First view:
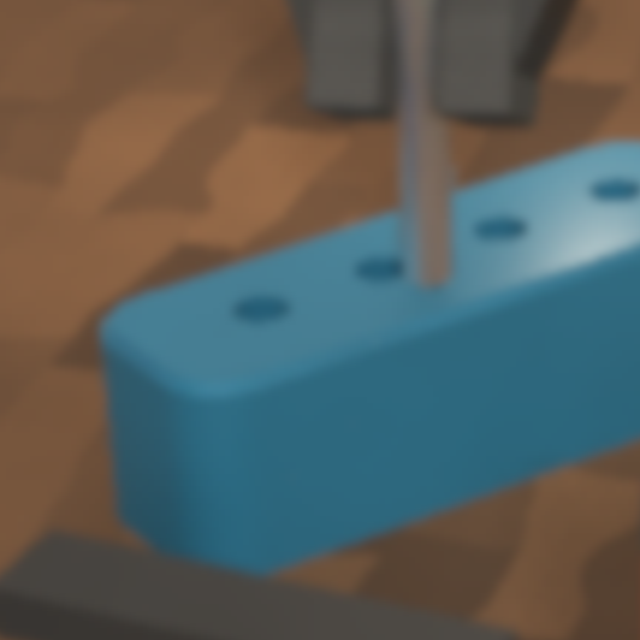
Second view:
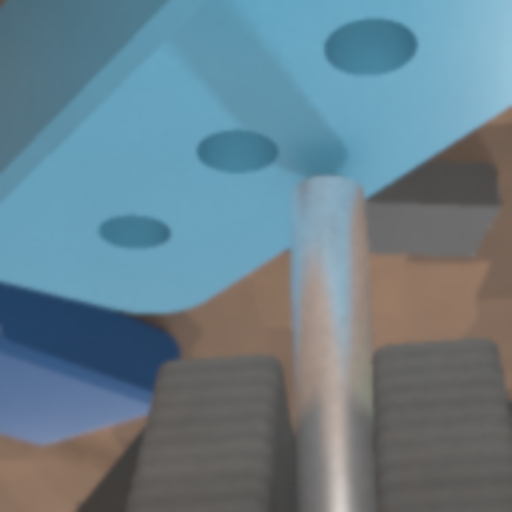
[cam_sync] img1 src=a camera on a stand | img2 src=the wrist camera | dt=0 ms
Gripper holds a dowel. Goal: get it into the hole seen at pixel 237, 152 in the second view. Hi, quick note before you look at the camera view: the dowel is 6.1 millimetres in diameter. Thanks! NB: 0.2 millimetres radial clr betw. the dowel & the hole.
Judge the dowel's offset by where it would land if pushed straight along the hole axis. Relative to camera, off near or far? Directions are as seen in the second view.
Far

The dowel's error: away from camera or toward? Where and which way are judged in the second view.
Away from the camera.

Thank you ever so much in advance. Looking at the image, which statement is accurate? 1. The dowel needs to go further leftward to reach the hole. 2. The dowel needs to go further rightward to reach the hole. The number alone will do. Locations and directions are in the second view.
1

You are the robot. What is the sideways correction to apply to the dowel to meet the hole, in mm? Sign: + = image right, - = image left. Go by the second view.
-7.2 mm
